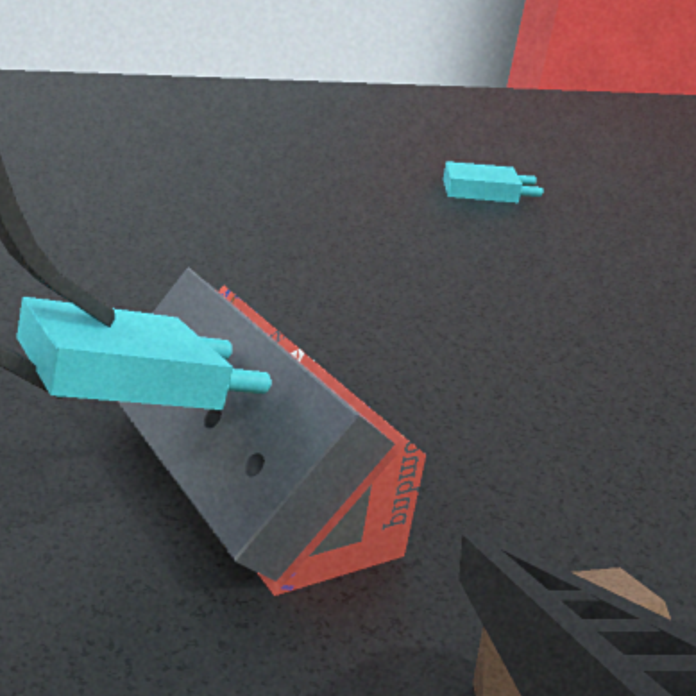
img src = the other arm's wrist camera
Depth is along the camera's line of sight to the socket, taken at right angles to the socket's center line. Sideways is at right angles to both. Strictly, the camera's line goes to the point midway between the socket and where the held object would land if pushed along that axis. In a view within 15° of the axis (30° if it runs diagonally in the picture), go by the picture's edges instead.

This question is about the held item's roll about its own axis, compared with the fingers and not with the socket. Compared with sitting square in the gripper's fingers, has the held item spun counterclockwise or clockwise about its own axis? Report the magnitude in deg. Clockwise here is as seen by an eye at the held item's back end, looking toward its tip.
Clockwise, 8°
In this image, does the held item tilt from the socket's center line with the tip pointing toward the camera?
Yes
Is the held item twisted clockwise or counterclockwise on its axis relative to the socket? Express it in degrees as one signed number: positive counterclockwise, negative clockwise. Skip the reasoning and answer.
+4
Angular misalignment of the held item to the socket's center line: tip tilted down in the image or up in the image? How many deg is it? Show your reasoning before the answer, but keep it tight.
Tip at x=246, y=366
50 mm back along its center line: x=49, y=344
If it were straight, that would be at x=97, y=255
The difference has a component of 101.3 px down in the image
At about 4.62 px/mm, that's 101.3 / 4.62 = 21.9 mm
Its back end leans asin(21.9 / 50) = 26° that way, so its tip points up in the image
Answer: Up, 26°
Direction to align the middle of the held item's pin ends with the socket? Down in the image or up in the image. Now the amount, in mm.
Down, 17.2 mm
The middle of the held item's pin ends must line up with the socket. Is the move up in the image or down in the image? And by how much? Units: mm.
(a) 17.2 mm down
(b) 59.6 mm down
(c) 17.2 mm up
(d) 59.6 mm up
a
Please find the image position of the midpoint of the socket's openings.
x=232, y=440
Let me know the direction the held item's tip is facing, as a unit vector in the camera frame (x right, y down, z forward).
[0.89, 0.04, 0.46]
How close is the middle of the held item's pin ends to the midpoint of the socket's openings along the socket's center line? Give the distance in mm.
5.0 mm
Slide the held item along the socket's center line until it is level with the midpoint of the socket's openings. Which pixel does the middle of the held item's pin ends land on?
x=259, y=375
